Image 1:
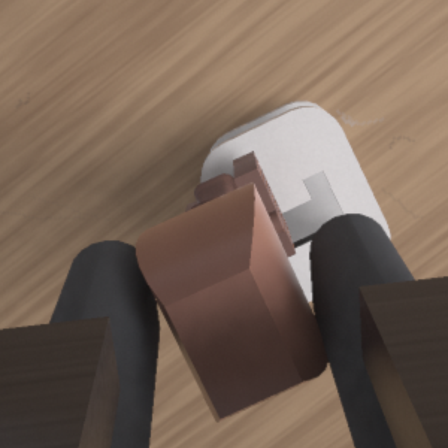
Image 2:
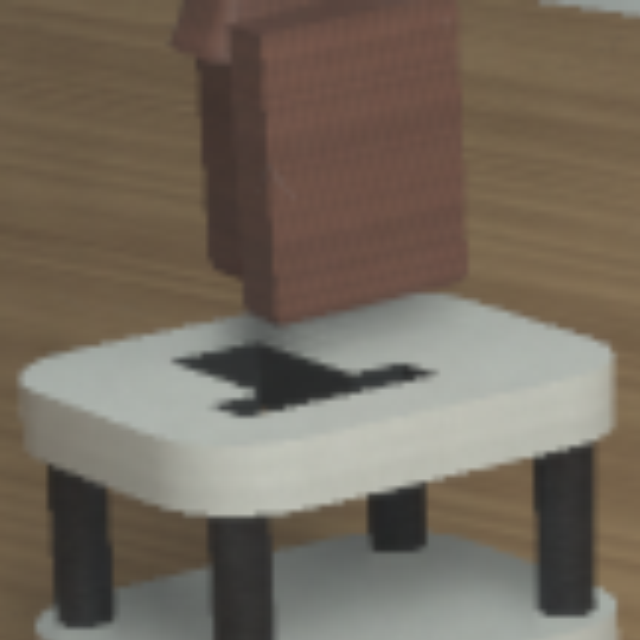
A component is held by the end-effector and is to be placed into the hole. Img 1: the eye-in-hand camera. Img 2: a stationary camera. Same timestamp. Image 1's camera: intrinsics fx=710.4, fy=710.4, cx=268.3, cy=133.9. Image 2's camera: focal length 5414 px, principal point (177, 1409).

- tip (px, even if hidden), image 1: (232, 204)
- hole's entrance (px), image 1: (303, 223)
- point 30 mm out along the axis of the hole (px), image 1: (313, 259)
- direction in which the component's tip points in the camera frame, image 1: [-0.05, -0.12, 0.99]
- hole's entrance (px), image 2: (276, 373)
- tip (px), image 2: (312, 282)
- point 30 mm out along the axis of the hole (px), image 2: (260, 2)
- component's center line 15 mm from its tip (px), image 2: (303, 105)
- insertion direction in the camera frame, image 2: [0.05, 0.90, 0.44]
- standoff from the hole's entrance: 3.1 mm
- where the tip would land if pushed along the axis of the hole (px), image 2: (313, 318)
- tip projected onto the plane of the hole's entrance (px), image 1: (233, 201)

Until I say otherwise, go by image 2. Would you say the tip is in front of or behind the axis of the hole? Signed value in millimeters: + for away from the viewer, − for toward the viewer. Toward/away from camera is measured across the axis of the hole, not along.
17.0

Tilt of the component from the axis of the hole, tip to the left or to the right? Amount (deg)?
right, 0.7 deg

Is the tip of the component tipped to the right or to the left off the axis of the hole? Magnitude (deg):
right, 0.7 deg
